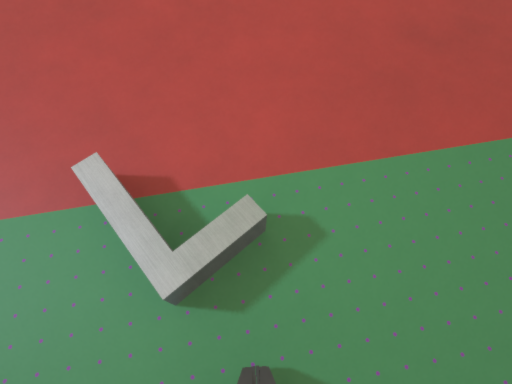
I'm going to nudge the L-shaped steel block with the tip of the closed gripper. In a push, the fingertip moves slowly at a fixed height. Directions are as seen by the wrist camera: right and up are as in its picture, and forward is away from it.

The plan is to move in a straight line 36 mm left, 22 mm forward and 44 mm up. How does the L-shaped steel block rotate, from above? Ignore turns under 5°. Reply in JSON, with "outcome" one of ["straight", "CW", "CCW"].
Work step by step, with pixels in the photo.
The push goes from (255, 371) to (186, 263).
In the photo, it goes mostly up.
The center of mass is at (164, 230). Projected to the push's height, it's at (167, 234).
The push's line passes through the center of mass.
Pushing up, through the center of mass, slides it with almost no turn.
Answer: {"outcome": "straight"}
